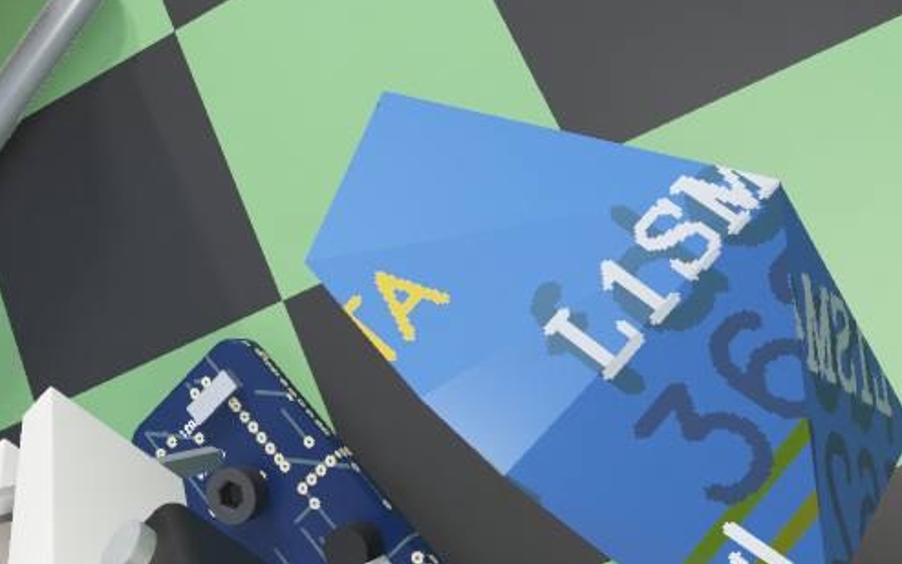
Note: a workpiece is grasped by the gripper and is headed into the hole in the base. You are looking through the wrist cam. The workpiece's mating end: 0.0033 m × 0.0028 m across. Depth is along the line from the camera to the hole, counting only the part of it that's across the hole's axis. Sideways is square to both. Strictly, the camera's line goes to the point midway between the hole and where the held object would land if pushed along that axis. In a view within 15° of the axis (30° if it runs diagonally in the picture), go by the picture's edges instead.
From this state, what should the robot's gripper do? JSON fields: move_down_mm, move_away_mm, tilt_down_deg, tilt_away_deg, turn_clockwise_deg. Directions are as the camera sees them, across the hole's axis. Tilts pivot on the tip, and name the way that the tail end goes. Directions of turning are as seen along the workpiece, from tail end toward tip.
{"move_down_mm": 5.2, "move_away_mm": 3.4, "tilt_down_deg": 0, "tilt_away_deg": 2, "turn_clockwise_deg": 0}
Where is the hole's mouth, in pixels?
[230, 496]
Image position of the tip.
[214, 458]
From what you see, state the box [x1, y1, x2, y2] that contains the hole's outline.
[218, 482, 242, 510]
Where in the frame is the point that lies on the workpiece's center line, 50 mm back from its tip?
[13, 502]
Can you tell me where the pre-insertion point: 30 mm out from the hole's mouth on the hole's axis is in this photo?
[124, 524]
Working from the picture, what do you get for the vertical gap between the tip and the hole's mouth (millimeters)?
9.1 mm
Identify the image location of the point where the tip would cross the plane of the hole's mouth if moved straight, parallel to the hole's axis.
[242, 452]
